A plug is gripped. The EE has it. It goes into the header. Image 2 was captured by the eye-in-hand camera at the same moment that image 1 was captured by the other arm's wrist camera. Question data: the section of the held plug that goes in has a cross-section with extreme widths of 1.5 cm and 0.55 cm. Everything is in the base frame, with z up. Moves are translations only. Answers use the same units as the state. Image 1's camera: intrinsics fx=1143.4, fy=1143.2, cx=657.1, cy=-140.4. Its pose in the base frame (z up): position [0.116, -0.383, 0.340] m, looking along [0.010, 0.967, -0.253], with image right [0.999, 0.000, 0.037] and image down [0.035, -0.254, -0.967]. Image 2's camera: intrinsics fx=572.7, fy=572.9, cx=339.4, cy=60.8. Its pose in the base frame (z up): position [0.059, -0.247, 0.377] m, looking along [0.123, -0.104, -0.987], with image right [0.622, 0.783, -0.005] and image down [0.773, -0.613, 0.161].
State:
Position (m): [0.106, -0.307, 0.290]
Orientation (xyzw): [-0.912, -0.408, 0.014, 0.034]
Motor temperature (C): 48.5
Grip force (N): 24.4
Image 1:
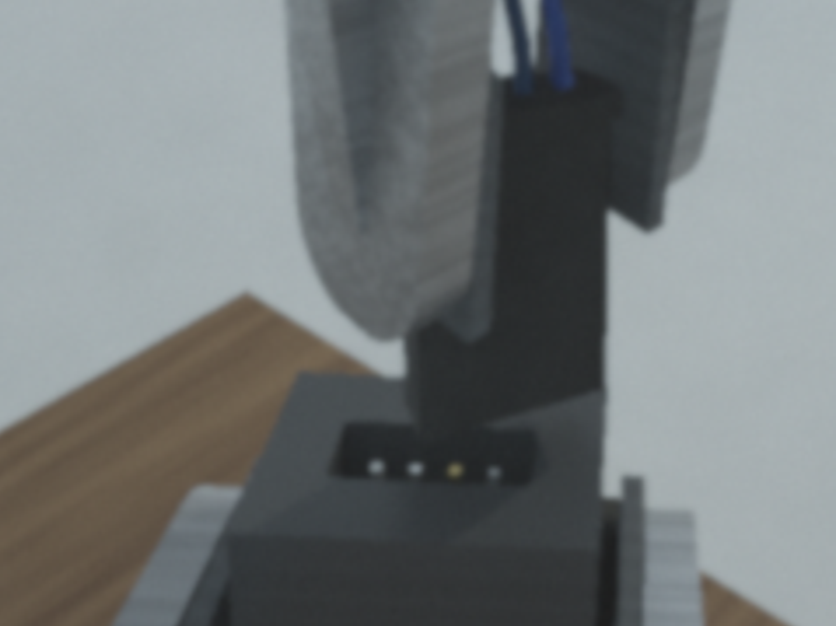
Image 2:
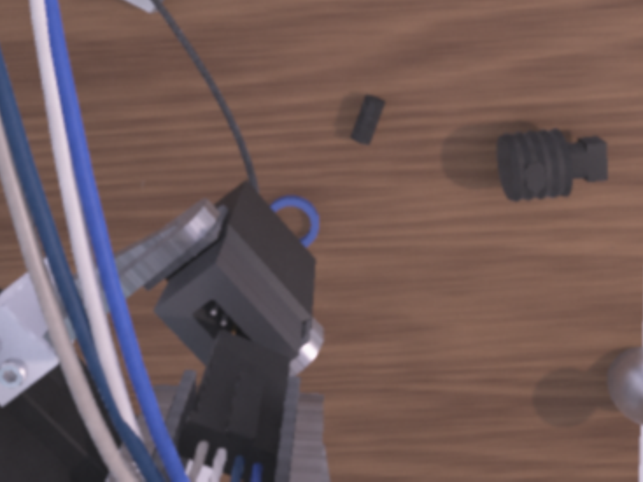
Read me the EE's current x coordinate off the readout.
0.106
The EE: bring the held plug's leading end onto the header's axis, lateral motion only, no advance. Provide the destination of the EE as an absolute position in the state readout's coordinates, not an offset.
[0.101, -0.310, 0.290]
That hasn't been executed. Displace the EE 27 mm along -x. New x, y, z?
[0.079, -0.307, 0.290]
